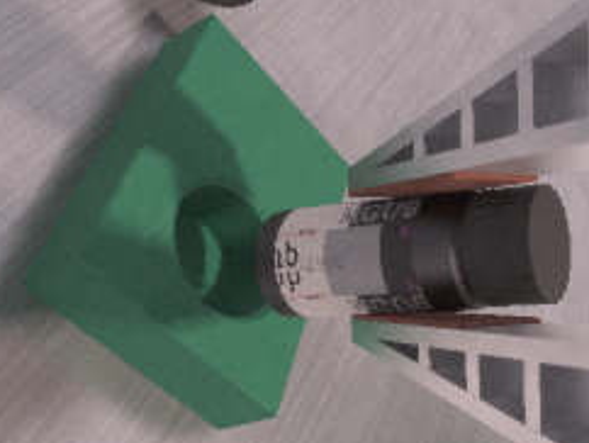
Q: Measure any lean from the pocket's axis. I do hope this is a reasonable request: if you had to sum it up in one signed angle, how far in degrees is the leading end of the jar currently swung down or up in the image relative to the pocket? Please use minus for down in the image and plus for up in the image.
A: +12.2°
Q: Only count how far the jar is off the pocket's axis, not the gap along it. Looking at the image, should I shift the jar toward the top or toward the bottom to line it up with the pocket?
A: Shift it toward the top of the image.
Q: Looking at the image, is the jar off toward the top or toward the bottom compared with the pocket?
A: It's off toward the bottom of the image.
